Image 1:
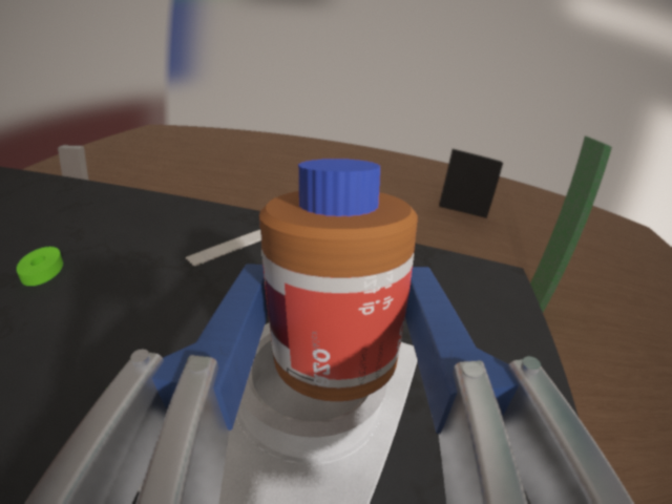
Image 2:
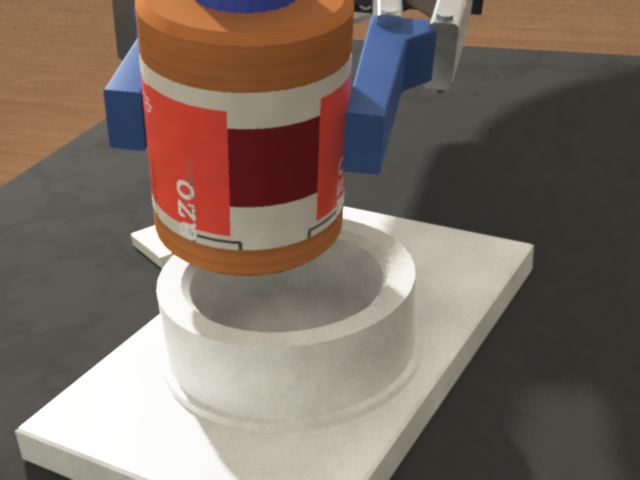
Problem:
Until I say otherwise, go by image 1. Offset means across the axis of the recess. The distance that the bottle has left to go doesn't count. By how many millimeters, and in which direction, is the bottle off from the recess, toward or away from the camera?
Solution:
3.2 mm toward the camera
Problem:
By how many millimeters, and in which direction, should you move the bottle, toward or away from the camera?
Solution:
3.2 mm away from the camera
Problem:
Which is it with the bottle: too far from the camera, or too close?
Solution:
Too close to the camera, 3.2 mm.
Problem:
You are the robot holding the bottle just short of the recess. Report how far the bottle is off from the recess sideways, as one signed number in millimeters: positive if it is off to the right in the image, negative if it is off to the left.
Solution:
+9.5 mm
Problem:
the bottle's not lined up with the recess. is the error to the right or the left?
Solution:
to the right
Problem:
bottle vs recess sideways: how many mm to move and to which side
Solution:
9.5 mm, left
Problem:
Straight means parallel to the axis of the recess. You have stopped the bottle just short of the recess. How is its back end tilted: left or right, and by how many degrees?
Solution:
Left, 6°
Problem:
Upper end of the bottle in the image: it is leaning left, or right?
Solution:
left
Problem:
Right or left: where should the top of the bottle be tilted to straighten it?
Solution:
right
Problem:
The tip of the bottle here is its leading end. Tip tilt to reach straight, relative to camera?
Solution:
6° away from the camera.
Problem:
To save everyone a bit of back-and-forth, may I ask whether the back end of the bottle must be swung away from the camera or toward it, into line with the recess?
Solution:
Toward
